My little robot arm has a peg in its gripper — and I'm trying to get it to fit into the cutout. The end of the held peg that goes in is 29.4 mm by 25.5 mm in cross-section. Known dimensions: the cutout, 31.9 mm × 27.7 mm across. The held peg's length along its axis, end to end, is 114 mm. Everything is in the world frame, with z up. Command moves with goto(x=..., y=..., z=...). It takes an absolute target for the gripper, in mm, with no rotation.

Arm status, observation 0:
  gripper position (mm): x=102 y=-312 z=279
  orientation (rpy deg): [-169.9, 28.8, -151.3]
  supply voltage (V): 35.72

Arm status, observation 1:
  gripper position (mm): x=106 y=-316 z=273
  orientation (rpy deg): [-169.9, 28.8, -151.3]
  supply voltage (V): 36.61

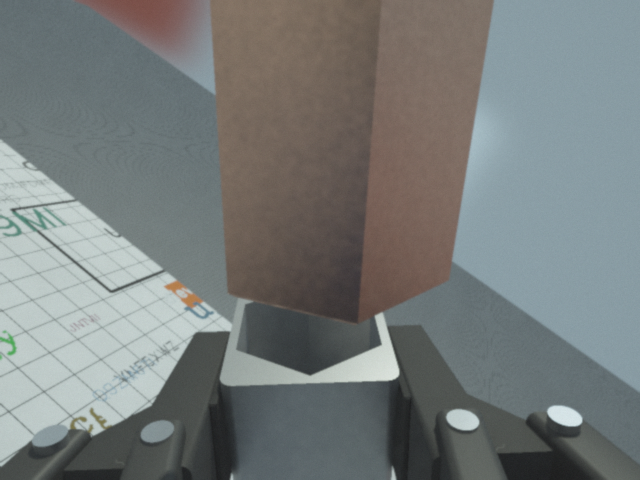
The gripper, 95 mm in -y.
goto(x=106, y=-411, z=273)
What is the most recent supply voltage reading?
36.61 V
